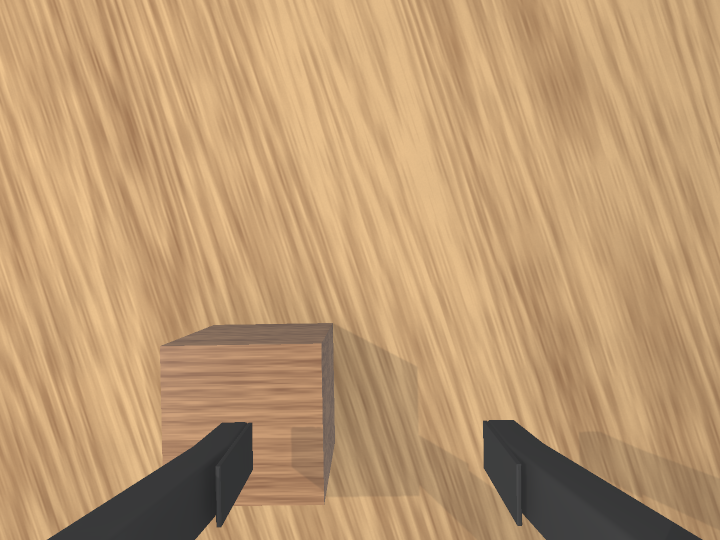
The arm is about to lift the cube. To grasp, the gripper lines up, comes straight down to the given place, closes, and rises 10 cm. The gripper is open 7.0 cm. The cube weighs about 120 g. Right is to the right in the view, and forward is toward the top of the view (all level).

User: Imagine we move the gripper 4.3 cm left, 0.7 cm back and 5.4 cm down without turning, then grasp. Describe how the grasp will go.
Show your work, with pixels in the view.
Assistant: Open fingertips: (184, 410) and (348, 409)
Their height above the table: 2.9 cm
Way in: clear.
The fingers overlap it by 2.9 cm from their tips.
Width at the pads: 5.8 cm
Once gripped, the pads press on it head-on.
Weight: about 120 g
Center of mass: (260, 401), 0.4 cm horizontally from the middle of where it's gripped
The pads can hold that.
Answer: It's held firmly, and lifts cleanly.

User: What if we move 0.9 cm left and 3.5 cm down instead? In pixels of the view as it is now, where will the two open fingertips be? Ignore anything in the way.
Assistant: (251, 409) and (435, 407)
